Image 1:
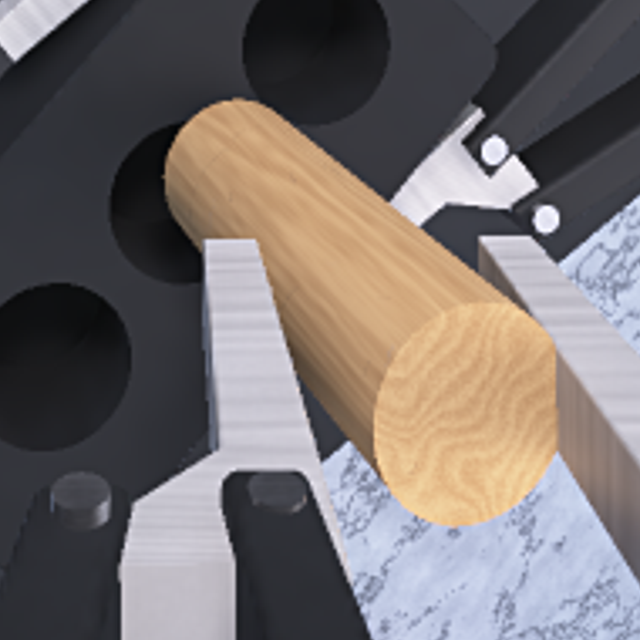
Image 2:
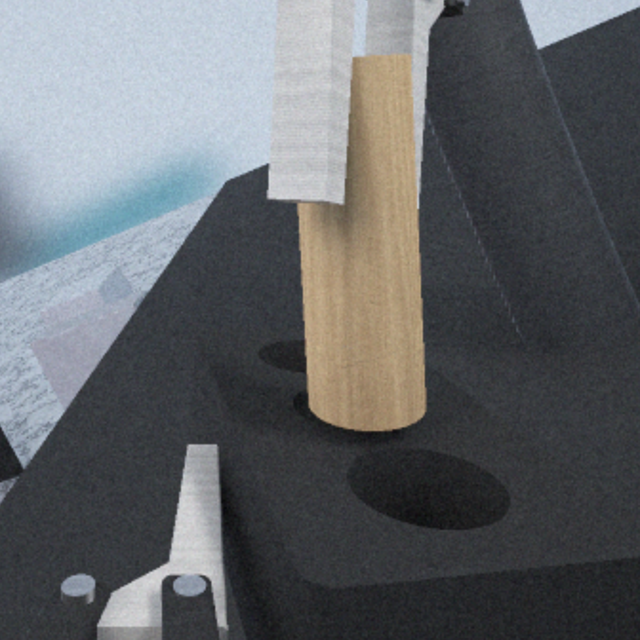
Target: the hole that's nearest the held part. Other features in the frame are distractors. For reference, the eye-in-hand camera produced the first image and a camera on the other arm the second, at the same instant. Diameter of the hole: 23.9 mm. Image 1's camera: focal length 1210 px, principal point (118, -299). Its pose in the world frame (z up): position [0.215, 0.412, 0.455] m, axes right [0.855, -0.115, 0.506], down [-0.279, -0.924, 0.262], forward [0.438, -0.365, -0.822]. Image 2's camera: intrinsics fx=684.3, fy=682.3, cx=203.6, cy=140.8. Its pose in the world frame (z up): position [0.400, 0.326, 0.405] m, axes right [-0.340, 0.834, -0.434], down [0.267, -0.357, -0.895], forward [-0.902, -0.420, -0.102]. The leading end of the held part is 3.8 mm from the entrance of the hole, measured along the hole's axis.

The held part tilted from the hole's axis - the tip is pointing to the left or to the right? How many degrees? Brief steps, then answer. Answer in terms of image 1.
Tip at (232, 172)
50 mm back along its center line: (401, 341)
If it were straight, that would be at (369, 334)
The difference has a component of 32.6 px to the right
At about 8.8 px/mm, that's 32.6 / 8.8 = 3.7 mm
Its tail end leans asin(3.7 / 50) = 4° that way, so its tip points to the left
Final answer: 4° left

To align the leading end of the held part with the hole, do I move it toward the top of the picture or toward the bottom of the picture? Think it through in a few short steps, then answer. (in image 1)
Tip at (232, 172), hole at (187, 202)
Gap along the axis ≈ 3.8 mm
Pushed straight in, it lands at (225, 163)
Its miss has a component of 36.0 px toward the top of the picture
Scale that way ≈ 6.78 px/mm
Offset = 36.0 / 6.78 = 5.3 mm
Final answer: down

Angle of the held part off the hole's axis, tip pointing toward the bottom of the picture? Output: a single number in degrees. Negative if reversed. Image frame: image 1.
-1

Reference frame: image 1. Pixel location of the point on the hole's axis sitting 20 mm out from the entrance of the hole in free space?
(226, 258)

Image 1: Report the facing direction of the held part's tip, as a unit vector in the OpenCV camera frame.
[-0.27, 0.01, 0.96]

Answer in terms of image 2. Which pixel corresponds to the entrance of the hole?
(353, 405)

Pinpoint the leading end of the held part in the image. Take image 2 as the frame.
(366, 403)

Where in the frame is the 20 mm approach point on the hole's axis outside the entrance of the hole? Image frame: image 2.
(354, 305)

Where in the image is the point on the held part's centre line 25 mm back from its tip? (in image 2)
(359, 271)

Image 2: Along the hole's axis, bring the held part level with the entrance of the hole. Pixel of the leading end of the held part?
(366, 423)

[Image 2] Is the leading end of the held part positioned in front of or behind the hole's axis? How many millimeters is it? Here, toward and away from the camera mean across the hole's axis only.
7.6 mm in front

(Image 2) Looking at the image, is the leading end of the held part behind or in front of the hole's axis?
in front
